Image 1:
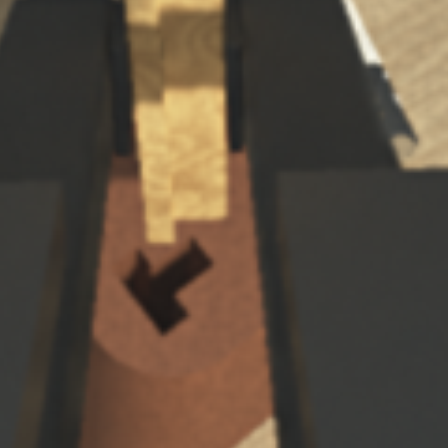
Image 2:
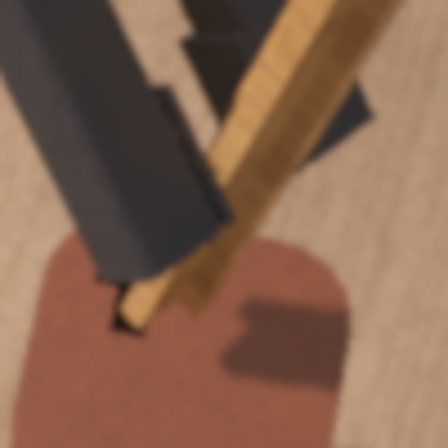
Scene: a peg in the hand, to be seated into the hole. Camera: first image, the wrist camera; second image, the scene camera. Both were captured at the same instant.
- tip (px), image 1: [187, 206]
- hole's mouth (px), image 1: [170, 275]
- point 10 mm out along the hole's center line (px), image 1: [174, 245]
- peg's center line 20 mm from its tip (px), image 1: [181, 113]
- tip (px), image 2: [158, 298]
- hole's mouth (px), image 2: [133, 297]
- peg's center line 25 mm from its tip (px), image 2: [211, 208]
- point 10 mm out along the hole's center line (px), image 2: [139, 259]
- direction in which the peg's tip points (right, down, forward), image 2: [-0.15, 0.35, 0.93]
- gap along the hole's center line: 9.3 mm
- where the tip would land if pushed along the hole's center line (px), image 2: [152, 332]
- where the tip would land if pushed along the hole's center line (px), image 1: [182, 235]
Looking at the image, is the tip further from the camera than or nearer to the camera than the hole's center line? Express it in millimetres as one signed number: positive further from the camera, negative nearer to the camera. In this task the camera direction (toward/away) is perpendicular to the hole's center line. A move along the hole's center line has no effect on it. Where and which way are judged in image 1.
+5.5
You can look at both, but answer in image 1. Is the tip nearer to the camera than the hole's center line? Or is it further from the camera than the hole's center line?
further
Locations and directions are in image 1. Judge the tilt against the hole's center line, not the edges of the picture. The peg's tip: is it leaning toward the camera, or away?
toward
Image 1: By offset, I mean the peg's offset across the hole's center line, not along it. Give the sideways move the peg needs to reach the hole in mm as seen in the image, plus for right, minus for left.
-0.7 mm
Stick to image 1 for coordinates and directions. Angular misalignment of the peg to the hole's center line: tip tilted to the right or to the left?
right
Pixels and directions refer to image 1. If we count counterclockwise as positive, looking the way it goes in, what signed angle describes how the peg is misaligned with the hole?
-37°
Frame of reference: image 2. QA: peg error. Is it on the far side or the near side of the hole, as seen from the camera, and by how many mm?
Near side, 4.6 mm
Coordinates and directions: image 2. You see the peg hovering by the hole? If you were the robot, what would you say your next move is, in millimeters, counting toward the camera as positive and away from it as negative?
-4.6 mm
